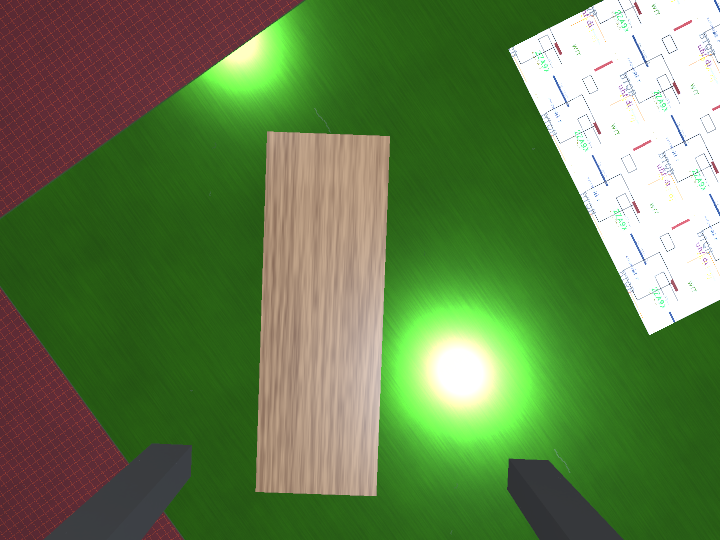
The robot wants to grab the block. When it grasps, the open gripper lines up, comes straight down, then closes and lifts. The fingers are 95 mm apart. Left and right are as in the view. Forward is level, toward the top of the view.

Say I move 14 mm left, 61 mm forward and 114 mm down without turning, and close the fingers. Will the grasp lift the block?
Yes

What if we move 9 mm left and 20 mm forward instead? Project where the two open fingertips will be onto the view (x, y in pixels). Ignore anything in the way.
(162, 393) and (479, 406)

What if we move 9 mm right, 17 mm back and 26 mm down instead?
(246, 474) and (508, 485)
